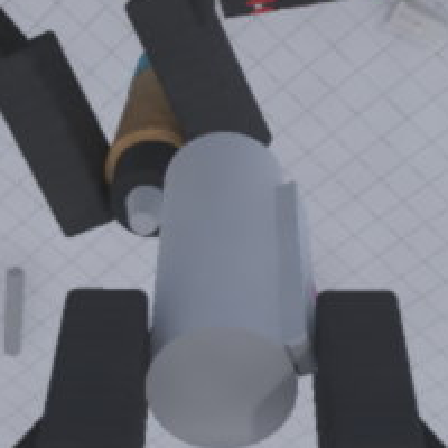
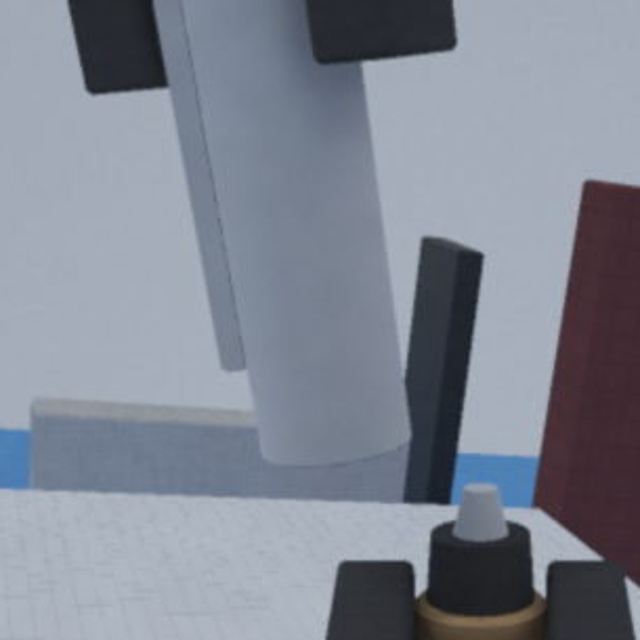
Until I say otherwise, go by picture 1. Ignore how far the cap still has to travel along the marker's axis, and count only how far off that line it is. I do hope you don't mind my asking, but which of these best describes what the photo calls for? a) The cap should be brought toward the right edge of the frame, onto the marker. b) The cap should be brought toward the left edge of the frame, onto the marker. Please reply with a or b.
b
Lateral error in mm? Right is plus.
9.5 mm
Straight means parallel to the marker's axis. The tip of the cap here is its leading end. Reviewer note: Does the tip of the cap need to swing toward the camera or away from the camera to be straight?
The tip needs to swing 4.7° toward the camera.
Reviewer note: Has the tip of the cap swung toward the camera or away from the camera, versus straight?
The tip has swung 4.7° away from the camera.
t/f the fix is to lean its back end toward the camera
false
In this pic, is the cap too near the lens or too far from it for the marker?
Too near
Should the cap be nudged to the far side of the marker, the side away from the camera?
Yes
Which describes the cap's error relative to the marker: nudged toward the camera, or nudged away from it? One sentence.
It's nudged toward the camera.
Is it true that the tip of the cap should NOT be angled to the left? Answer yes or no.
yes
